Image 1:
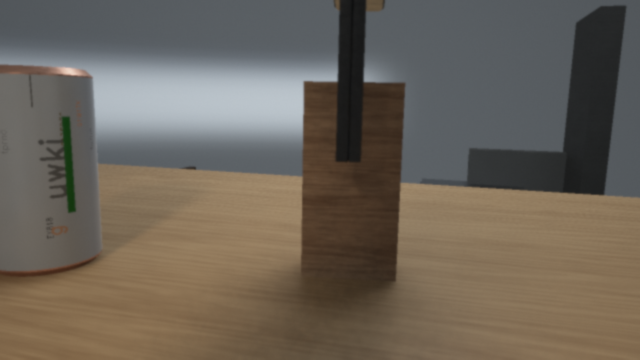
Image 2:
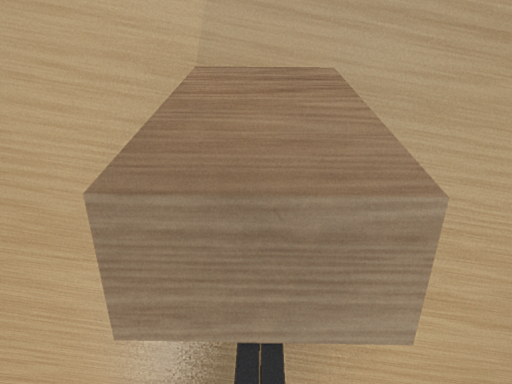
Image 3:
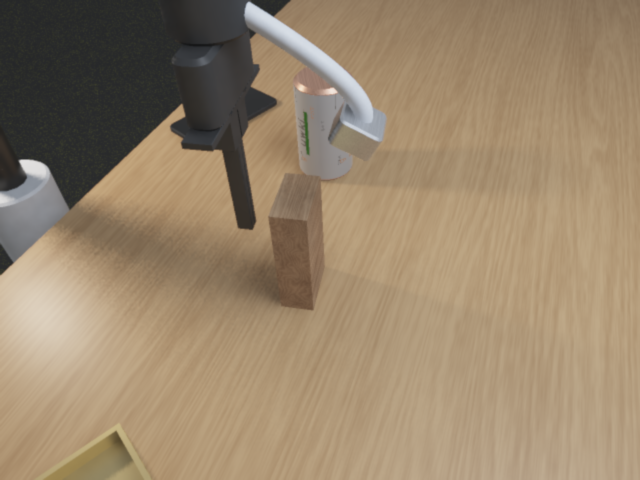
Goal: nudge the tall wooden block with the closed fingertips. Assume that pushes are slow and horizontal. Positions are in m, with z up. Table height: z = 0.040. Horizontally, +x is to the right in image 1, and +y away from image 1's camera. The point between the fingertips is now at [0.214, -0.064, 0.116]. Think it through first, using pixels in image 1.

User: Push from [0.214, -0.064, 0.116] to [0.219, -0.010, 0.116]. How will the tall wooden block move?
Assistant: Center of mass: [351, 179]
Path: [348, 160] to [352, 150]
The push is 0.076 m up, and the edge of the base is 0.016 m past the center of mass.
Tipping takes table friction over about 0.2, and most tables have more.
Answer: It starts to tip over.
